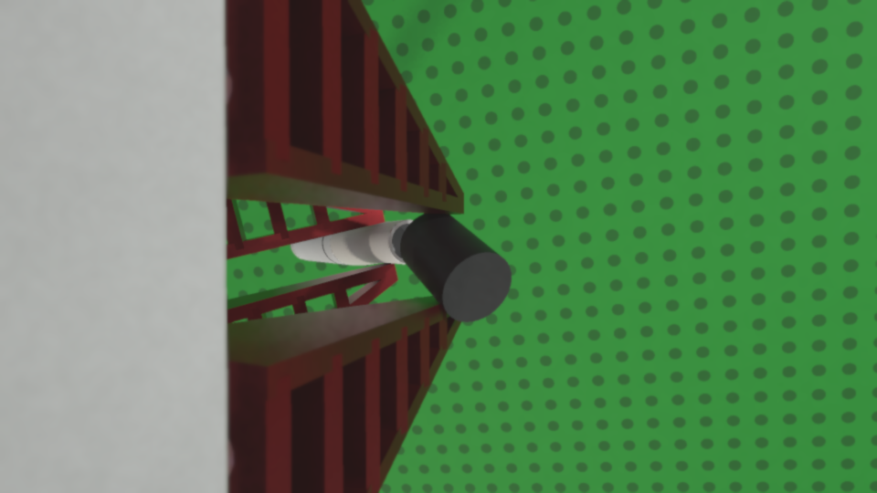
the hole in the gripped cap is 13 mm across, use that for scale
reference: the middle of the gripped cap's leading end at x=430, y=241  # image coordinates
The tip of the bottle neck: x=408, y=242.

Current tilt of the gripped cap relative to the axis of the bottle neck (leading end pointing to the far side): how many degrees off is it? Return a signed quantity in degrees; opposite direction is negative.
0
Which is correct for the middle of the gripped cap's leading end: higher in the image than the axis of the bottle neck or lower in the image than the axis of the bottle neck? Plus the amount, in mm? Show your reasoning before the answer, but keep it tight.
Leading end at x=430, y=241, bottle neck at x=408, y=242
Gap along the axis ≈ 11.9 mm
Pushed straight on, it lands at x=410, y=242
Its miss has a component of 0.1 px toward the bottom of the picture
Scale that way ≈ 3.84 px/mm
Offset = 0.1 / 3.84 = 0.0 mm
=> 0.0 mm
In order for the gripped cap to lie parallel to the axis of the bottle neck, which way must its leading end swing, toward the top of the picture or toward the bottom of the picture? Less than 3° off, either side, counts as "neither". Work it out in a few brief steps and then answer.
Leading end at x=430, y=241
20 mm back along its center line: x=470, y=280
If it were straight, that would be at x=473, y=241
The difference has a component of 39.4 px toward the bottom of the picture
At about 4.82 px/mm, that's 39.4 / 4.82 = 8.2 mm
Its tail end leans asin(8.2 / 20) = 24° that way, so its leading end points toward the top of the picture
=> Down
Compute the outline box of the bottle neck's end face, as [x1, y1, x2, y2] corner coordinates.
[388, 219, 429, 264]
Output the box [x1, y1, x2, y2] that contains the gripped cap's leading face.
[399, 210, 460, 271]
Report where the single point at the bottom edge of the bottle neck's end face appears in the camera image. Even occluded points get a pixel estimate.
x=409, y=264
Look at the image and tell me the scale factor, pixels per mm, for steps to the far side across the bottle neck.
3.5
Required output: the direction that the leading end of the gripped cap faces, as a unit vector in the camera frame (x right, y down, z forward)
[-0.42, -0.41, 0.81]
